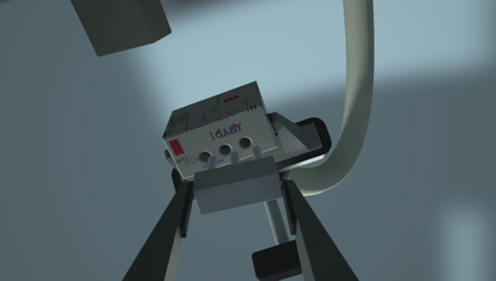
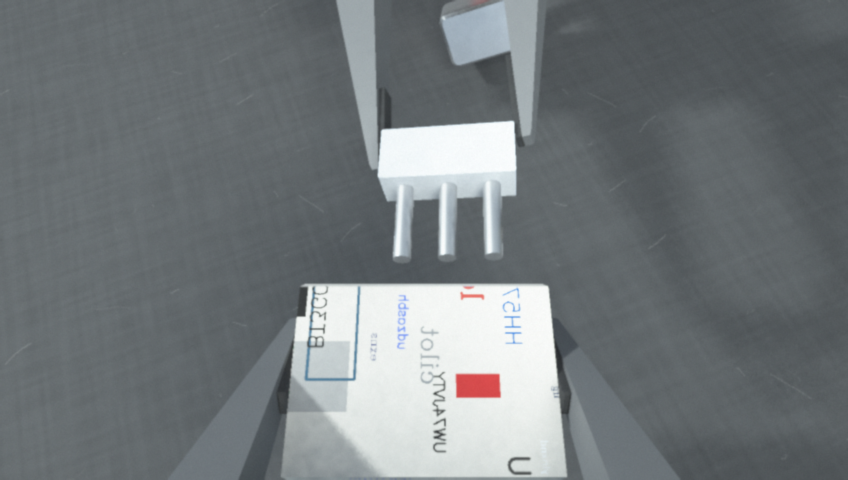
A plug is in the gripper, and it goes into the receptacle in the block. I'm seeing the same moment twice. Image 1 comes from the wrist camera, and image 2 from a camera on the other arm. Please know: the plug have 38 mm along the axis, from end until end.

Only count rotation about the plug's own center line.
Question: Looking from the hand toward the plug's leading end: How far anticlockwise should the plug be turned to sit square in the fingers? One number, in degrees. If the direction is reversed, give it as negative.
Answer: -11
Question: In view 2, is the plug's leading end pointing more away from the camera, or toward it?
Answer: Toward
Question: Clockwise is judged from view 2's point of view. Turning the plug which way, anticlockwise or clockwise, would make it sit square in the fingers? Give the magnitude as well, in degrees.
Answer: 11 degrees anticlockwise
